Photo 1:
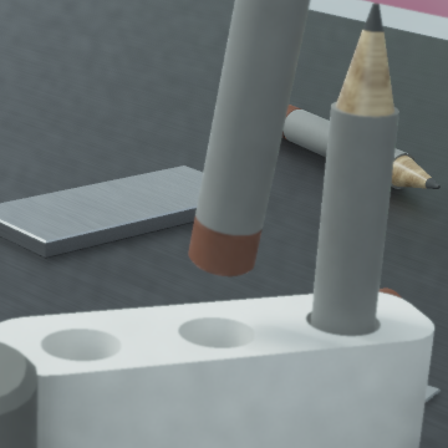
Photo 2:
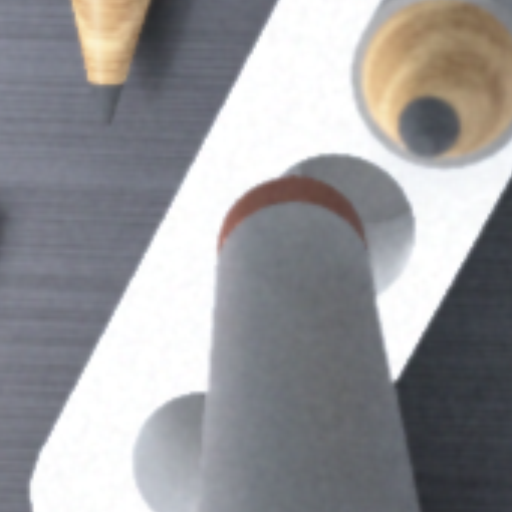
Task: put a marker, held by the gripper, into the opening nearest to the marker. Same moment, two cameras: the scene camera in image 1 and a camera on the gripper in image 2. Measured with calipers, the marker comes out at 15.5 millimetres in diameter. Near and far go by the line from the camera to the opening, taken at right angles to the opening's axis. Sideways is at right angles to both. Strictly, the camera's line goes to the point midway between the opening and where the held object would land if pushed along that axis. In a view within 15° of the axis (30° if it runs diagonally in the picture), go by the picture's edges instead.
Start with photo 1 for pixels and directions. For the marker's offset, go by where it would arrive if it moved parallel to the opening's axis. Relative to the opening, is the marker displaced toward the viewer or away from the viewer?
Away from the viewer
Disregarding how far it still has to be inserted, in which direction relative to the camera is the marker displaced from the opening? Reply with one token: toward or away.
away
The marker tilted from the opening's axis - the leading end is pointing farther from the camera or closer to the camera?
Farther
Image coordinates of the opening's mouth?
[217, 332]
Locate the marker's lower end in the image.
[220, 262]
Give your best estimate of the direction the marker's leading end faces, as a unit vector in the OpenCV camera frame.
[-0.18, 0.87, 0.47]
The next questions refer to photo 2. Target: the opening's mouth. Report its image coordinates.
[336, 230]
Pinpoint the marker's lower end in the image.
[291, 244]
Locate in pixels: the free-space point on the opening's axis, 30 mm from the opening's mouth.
[299, 318]
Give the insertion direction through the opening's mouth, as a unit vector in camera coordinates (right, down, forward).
[0.05, -0.17, 0.98]
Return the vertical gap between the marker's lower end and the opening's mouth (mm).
15.8 mm
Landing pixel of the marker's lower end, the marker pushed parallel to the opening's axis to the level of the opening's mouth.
[310, 204]
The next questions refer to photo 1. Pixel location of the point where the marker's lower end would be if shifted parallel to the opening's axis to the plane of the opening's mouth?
[216, 325]
